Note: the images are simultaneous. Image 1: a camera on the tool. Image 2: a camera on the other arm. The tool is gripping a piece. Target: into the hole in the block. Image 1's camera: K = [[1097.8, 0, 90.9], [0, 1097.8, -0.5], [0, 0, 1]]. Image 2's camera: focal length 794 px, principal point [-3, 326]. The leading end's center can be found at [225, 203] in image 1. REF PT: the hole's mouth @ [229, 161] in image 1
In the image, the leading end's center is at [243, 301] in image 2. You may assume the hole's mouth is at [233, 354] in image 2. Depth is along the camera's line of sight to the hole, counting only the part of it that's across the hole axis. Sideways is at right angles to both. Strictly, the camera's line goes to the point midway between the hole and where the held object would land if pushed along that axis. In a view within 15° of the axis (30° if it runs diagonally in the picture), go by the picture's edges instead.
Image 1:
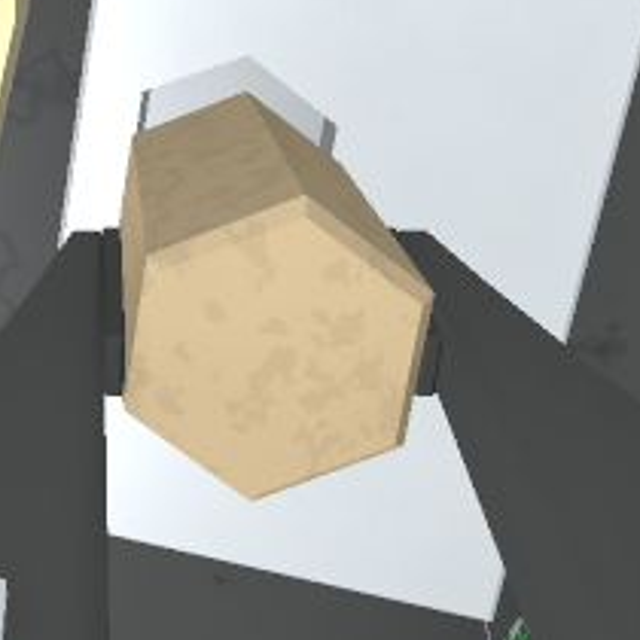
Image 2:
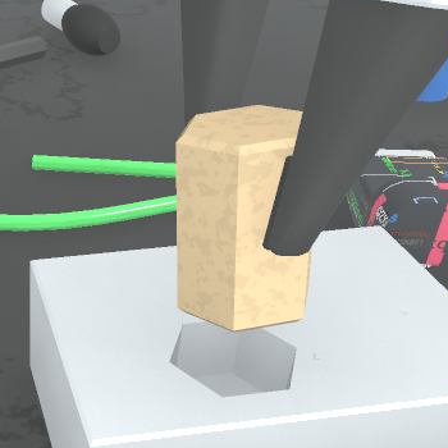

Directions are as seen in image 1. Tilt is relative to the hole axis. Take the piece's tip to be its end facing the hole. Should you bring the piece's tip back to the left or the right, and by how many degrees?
The right, 9°

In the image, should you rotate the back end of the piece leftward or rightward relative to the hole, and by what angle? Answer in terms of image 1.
Leftward, 9°

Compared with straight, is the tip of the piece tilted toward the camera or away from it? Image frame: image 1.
The tip is tilted 4° away from the camera.

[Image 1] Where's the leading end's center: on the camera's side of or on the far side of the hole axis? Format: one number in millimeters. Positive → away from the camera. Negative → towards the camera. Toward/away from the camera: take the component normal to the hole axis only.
0
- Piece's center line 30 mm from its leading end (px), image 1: [268, 326]
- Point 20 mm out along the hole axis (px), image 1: [222, 228]
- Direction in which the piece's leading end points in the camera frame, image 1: [0.00, -0.16, 0.99]
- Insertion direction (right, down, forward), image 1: [0.16, -0.22, 0.96]
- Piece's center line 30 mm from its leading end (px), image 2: [248, 155]
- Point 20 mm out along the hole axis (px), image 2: [249, 275]
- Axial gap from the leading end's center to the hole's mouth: 14 mm
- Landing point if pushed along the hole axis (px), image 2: [232, 355]
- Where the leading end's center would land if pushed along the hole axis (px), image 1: [230, 159]
